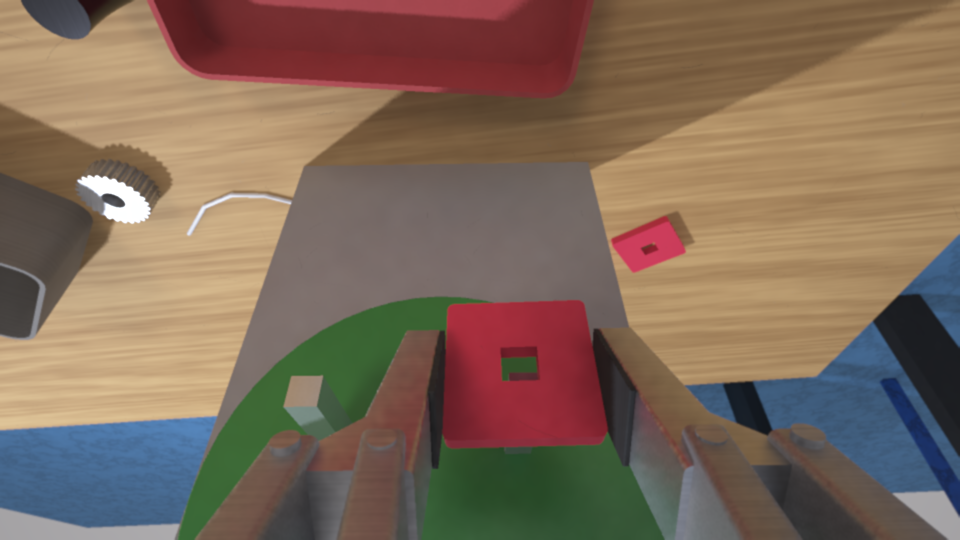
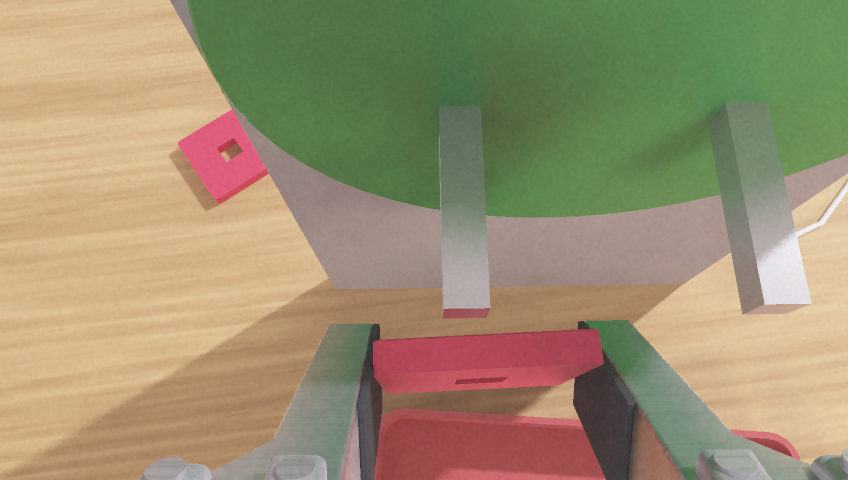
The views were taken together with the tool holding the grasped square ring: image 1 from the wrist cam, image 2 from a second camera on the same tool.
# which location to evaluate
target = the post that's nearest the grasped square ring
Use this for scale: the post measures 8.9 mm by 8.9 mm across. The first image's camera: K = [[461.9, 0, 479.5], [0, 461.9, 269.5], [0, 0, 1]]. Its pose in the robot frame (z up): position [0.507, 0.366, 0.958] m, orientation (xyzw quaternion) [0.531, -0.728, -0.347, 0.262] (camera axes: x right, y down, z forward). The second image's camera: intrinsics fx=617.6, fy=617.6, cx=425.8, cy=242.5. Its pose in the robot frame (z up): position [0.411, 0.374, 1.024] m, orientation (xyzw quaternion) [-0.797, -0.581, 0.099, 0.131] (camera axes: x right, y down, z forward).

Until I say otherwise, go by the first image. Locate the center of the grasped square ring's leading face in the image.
[519, 373]
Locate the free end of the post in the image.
[525, 387]
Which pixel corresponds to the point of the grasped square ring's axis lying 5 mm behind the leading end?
[519, 364]
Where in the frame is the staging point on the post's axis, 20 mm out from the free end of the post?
[531, 352]
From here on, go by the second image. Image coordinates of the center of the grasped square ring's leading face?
[478, 350]
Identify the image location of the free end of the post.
[465, 313]
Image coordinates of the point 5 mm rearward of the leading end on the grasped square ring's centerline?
[480, 377]
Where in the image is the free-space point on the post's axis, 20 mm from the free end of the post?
[469, 418]
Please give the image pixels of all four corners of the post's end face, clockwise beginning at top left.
[443, 308], [490, 308], [486, 318], [442, 318]
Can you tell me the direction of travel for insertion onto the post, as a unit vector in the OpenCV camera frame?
[-0.01, -0.95, 0.32]
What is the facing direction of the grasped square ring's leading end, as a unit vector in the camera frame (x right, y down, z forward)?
[-0.05, -0.95, 0.31]
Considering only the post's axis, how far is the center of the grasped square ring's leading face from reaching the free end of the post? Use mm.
7.3 mm
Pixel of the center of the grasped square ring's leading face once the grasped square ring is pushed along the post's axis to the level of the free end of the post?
[476, 314]
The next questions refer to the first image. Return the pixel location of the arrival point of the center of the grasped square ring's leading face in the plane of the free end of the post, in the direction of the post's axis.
[517, 385]
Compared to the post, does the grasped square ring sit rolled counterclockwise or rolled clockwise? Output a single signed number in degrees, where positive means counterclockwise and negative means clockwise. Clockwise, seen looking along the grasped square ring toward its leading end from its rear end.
0
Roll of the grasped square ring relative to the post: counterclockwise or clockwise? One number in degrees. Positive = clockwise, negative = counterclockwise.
0
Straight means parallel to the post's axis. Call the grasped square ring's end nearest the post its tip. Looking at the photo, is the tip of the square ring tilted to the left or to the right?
To the right.
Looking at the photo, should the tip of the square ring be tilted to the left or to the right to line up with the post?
To the left.
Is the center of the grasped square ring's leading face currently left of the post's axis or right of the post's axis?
Left
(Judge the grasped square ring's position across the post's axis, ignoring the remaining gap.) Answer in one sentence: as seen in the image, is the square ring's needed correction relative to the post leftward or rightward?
Its needed correction is rightward.
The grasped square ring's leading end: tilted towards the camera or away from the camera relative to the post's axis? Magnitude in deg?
0 degrees
